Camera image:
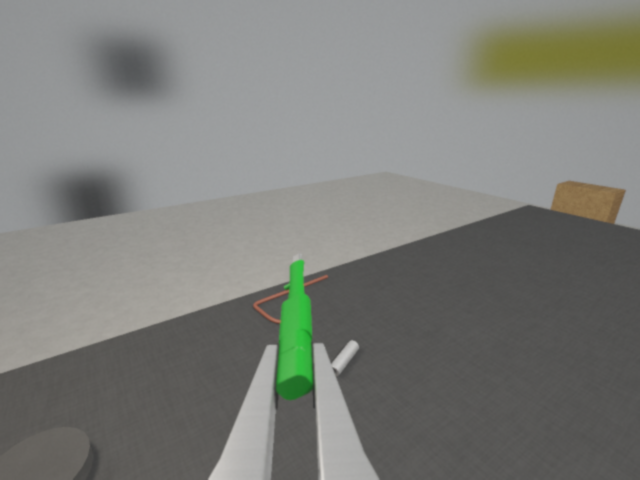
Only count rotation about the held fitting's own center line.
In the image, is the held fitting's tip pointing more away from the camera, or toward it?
Away
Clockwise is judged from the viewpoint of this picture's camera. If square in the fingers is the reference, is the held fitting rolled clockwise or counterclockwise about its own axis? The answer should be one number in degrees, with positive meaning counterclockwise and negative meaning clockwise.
30
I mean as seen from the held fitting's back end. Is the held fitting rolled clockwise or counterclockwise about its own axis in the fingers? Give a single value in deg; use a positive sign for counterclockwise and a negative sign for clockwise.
30
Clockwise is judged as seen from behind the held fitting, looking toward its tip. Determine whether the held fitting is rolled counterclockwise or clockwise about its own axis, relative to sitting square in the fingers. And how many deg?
30° counterclockwise
